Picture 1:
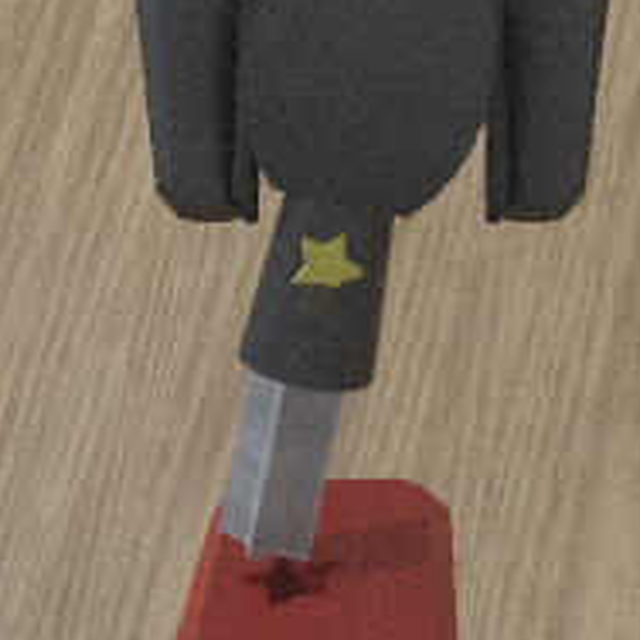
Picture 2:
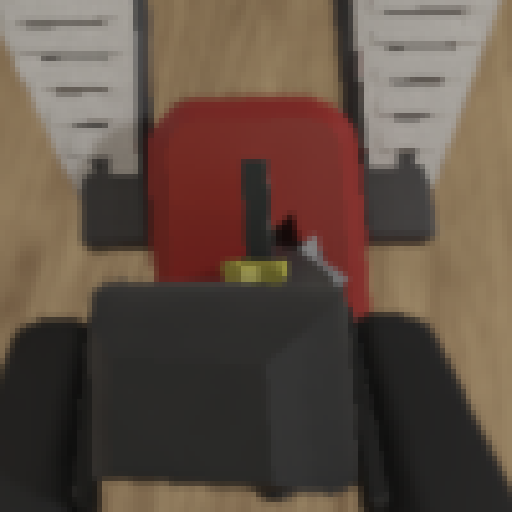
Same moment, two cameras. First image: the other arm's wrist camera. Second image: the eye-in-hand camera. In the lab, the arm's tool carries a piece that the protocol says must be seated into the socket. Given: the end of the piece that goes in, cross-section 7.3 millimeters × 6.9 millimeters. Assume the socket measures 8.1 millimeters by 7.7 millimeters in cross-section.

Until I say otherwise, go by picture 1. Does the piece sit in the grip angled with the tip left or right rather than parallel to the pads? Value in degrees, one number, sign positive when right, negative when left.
-12
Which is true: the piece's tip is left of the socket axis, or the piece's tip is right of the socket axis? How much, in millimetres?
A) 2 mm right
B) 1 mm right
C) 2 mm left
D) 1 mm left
C
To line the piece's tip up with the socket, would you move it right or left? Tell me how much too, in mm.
right, 2 mm
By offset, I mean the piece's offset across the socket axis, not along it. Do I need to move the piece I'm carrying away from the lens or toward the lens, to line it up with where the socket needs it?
I need to move it toward the lens.
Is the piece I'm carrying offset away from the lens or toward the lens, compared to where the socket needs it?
It's offset away from the lens.
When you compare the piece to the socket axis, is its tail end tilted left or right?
right
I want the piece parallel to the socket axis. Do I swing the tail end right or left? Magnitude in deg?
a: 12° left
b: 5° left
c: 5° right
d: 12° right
a
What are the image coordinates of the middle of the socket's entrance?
[293, 578]
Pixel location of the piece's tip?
[268, 540]
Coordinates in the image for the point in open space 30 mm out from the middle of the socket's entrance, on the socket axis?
[284, 186]
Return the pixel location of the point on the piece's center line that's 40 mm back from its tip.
[380, 15]
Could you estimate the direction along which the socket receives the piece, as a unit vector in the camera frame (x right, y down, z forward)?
[0.00, 0.97, 0.25]
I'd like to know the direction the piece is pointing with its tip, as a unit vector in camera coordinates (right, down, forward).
[-0.21, 0.95, 0.22]
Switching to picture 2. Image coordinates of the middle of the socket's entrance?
[281, 256]
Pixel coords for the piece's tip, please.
[305, 276]
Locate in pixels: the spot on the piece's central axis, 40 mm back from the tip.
[212, 391]
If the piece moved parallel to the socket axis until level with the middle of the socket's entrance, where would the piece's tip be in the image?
[303, 272]
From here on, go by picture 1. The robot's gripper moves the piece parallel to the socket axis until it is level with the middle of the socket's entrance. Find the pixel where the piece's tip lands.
[269, 569]
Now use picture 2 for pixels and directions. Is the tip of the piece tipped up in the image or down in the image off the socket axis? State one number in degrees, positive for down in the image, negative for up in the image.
-2
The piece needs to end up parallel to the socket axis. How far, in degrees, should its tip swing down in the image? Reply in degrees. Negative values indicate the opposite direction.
2
